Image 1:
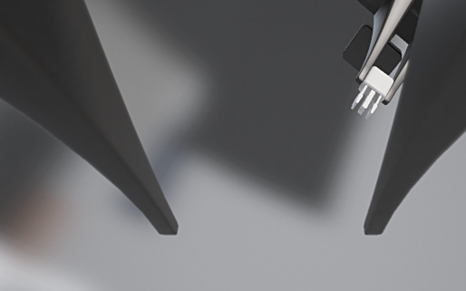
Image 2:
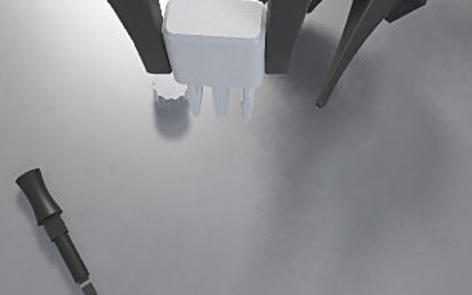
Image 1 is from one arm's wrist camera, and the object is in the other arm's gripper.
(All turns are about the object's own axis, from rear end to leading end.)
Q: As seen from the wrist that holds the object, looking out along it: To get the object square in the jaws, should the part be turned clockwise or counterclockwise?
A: Counterclockwise
